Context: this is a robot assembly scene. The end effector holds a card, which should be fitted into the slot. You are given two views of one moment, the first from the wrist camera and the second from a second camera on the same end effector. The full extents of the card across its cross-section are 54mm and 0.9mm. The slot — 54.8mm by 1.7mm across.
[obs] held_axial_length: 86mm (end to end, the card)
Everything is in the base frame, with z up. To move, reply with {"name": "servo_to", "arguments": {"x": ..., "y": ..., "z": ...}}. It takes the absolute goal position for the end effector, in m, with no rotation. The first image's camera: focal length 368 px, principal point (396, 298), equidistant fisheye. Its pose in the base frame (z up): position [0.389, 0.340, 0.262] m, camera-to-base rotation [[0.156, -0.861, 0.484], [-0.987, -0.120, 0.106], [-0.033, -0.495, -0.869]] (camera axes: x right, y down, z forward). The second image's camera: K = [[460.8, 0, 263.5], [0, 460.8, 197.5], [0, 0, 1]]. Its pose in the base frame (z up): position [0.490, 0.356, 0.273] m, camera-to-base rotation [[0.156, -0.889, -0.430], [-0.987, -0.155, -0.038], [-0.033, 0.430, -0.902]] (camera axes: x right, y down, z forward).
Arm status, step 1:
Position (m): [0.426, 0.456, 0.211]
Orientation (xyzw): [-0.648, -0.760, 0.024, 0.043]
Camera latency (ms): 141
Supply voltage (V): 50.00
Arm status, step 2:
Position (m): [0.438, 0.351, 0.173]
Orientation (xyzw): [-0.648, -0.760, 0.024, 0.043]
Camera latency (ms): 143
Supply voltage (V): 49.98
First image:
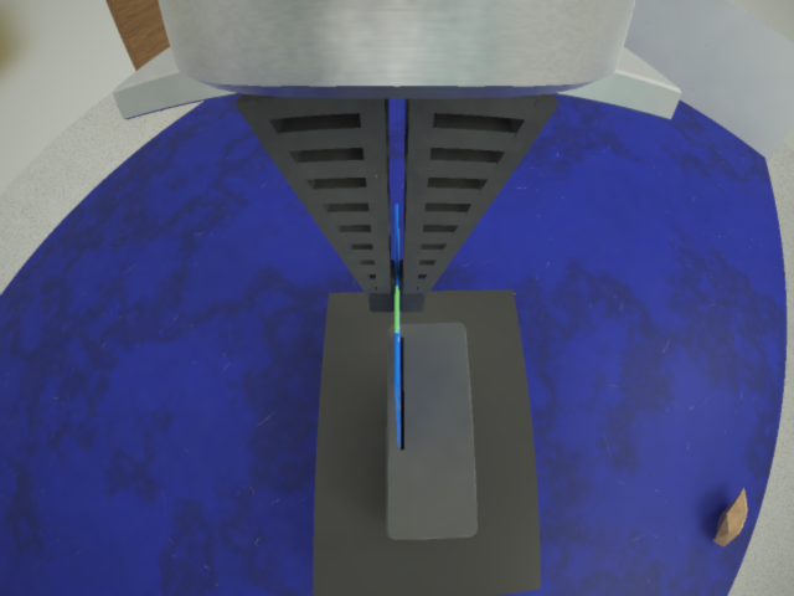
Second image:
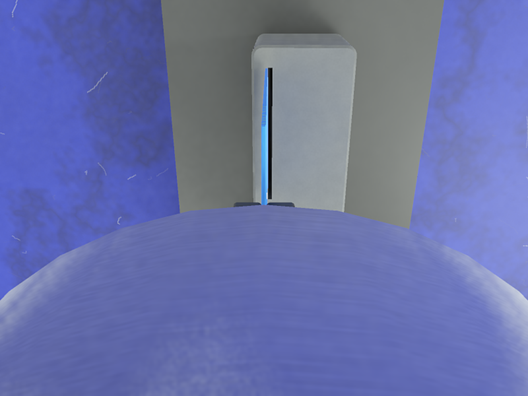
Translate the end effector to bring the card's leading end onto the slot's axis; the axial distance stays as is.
{"name": "servo_to", "arguments": {"x": 0.438, "y": 0.350, "z": 0.173}}
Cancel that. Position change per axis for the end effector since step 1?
[0.012, -0.105, -0.038]
